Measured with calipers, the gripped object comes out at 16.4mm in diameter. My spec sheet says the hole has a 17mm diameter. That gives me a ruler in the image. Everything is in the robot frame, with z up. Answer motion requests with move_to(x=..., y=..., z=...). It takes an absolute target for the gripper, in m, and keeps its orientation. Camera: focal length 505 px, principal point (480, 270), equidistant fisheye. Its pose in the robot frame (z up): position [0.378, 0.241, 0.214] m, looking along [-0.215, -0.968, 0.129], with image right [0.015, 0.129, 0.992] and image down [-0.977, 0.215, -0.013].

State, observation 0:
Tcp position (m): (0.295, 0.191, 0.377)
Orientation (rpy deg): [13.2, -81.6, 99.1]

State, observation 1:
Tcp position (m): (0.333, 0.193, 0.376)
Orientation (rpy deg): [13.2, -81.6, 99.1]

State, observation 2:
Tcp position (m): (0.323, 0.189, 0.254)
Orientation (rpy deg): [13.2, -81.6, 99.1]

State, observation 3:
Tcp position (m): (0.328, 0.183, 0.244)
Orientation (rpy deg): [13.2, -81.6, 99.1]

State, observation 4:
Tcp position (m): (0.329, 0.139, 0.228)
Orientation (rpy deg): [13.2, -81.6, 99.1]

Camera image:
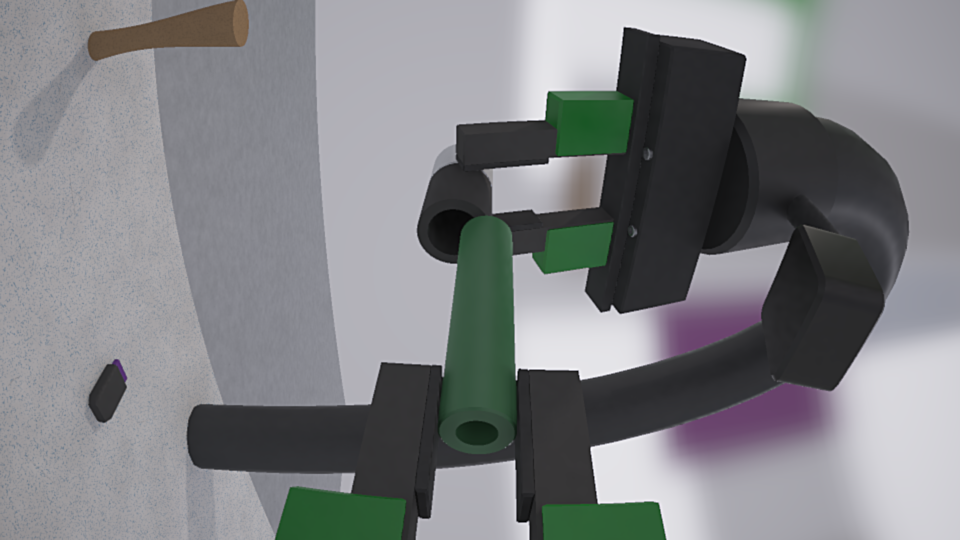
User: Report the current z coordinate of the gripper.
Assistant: 0.228
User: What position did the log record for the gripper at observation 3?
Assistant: (0.328, 0.183, 0.244)
